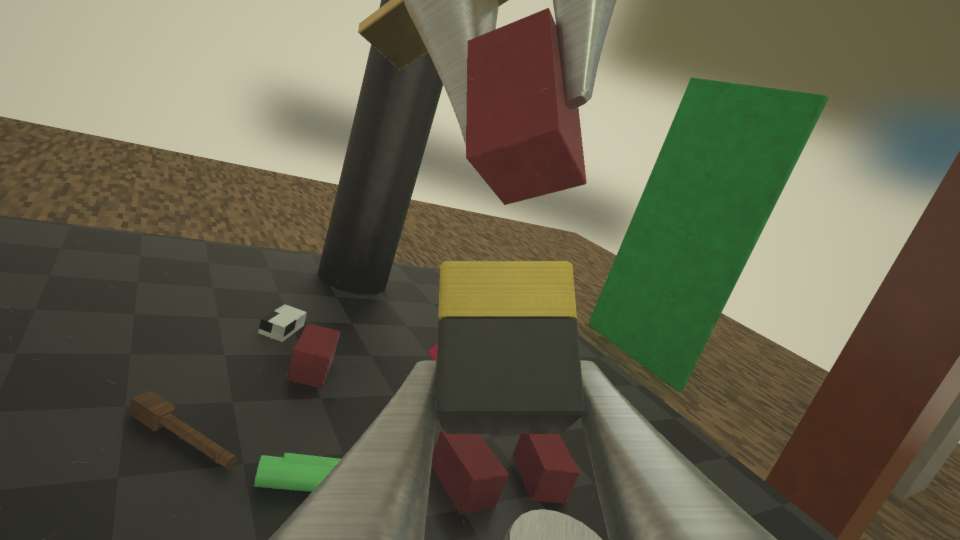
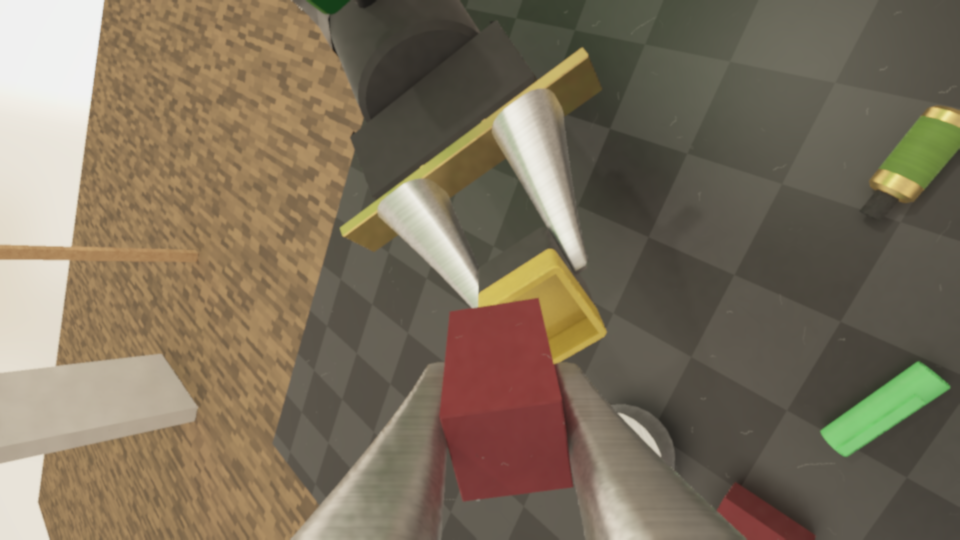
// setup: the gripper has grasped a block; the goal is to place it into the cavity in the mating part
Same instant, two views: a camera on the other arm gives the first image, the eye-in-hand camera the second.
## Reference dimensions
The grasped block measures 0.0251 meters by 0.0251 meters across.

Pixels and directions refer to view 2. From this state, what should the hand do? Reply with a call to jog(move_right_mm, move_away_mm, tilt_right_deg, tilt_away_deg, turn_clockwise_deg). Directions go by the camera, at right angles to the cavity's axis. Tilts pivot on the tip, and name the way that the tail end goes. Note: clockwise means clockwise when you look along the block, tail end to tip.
jog(13.7, 13.1, 0, 0, -26)
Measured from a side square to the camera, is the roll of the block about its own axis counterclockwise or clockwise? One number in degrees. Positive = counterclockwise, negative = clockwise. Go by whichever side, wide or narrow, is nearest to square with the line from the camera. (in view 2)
5
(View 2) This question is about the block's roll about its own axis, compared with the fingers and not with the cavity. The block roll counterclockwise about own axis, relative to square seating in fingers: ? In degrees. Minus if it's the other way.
10
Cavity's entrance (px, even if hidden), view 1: (503, 286)
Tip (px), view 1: (528, 172)
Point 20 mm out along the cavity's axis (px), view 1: (502, 224)
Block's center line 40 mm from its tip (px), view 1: (523, 63)
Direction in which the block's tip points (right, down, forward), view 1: [0.00, 0.91, -0.42]
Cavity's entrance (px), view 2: (542, 325)
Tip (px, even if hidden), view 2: (500, 341)
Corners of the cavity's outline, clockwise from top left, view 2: (485, 317), (555, 273), (599, 333), (531, 372)
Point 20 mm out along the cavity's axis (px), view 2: (550, 359)
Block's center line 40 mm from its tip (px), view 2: (508, 443)
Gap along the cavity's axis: 25.7 mm
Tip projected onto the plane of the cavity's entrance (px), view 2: (497, 298)
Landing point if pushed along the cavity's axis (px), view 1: (532, 258)
